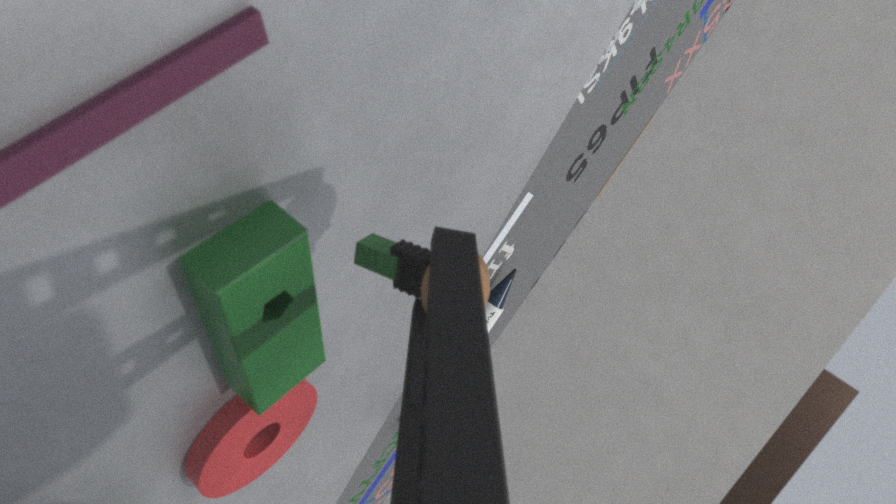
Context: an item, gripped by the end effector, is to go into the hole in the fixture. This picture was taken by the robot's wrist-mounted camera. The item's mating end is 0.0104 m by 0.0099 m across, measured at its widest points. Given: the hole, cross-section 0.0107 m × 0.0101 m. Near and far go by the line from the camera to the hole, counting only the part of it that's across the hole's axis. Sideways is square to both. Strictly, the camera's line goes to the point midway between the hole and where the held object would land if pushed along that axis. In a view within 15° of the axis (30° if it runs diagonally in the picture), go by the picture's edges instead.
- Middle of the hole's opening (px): (276, 306)
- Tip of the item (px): (365, 250)
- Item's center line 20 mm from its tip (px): (418, 272)
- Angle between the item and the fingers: 53.9°
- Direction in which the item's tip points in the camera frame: [-0.80, -0.29, 0.53]
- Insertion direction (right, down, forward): [-0.75, -0.56, 0.36]
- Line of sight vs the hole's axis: 60.0°
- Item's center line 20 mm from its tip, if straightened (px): (415, 290)
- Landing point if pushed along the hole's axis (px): (361, 247)
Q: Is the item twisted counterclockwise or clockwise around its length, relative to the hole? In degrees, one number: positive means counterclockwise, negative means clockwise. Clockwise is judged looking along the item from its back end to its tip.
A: -12.1
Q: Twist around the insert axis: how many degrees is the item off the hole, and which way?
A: 12.1°, clockwise
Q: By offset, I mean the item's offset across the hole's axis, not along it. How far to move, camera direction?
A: 13.3 mm toward the camera.
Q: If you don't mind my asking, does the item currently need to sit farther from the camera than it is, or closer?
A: closer
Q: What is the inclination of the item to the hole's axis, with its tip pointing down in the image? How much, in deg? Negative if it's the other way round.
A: 11.7
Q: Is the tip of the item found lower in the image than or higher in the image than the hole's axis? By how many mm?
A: Higher, 27.2 mm
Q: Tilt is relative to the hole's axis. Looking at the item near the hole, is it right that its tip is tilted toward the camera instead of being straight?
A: No
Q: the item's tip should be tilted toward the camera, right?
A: yes
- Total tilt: 18.5°
